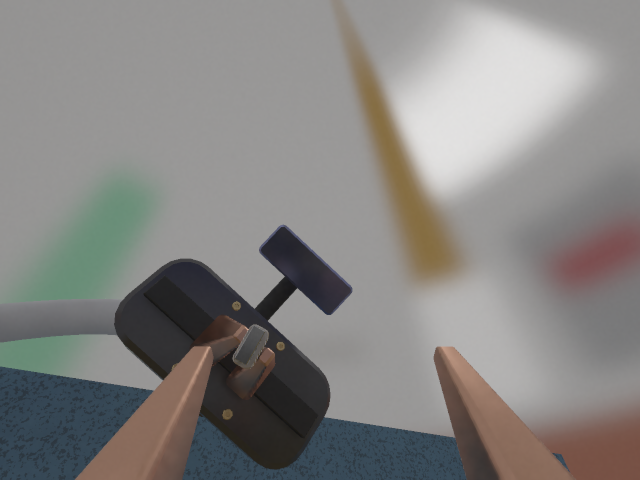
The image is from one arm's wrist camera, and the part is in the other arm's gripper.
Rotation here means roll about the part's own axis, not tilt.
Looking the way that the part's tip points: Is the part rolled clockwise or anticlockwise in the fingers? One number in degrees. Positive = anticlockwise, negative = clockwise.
-12.1
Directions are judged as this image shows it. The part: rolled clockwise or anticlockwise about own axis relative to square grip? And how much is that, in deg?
12.1° anticlockwise
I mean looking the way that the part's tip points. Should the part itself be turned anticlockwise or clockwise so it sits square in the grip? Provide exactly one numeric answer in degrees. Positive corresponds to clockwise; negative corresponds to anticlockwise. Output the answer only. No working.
-12.1
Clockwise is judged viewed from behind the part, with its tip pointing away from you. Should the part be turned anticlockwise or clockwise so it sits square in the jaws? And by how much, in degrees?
12.1° anticlockwise
